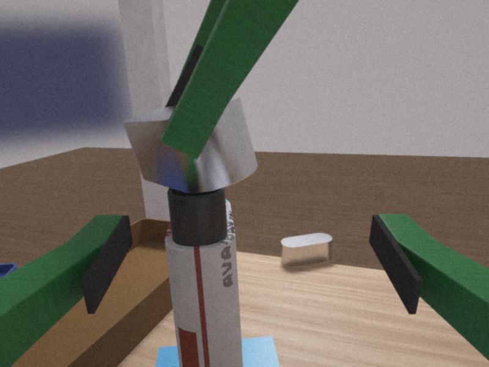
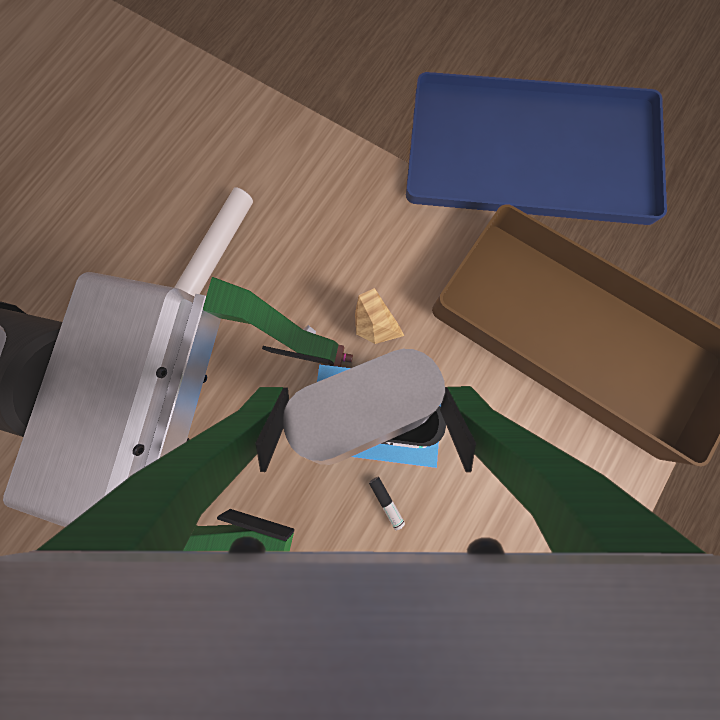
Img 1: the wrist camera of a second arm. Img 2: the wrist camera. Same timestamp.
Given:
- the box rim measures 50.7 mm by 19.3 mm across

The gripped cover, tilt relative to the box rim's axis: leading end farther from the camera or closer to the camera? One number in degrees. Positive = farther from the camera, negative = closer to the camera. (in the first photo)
+1

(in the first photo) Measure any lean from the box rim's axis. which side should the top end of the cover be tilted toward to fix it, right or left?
right

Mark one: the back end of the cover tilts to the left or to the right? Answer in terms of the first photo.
left

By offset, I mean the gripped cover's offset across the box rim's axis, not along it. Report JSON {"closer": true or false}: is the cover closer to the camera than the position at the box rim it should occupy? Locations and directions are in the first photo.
{"closer": true}

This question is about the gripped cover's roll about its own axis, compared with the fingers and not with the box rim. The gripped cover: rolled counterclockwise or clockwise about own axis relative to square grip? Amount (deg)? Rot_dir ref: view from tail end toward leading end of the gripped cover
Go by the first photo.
counterclockwise, 23 degrees

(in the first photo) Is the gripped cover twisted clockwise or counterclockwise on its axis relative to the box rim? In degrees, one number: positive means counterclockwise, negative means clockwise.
+30

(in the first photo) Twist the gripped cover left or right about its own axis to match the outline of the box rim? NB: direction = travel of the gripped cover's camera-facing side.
left
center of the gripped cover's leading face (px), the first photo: (195, 172)
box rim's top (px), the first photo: (197, 177)
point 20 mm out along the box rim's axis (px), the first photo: (193, 125)
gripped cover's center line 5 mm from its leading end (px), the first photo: (190, 158)
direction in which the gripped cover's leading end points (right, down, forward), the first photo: [0.25, 0.92, 0.31]
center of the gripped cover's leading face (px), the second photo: (365, 414)
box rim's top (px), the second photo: (385, 417)
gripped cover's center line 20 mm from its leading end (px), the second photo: (365, 403)
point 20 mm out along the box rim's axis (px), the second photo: (388, 418)
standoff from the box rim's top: 4.4 mm
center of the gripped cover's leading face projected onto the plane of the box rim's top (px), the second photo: (365, 414)
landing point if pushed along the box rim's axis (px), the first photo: (196, 184)

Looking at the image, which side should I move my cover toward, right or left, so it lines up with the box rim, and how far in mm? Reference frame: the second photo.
Right, 8.4 mm

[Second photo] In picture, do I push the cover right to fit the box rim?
Yes
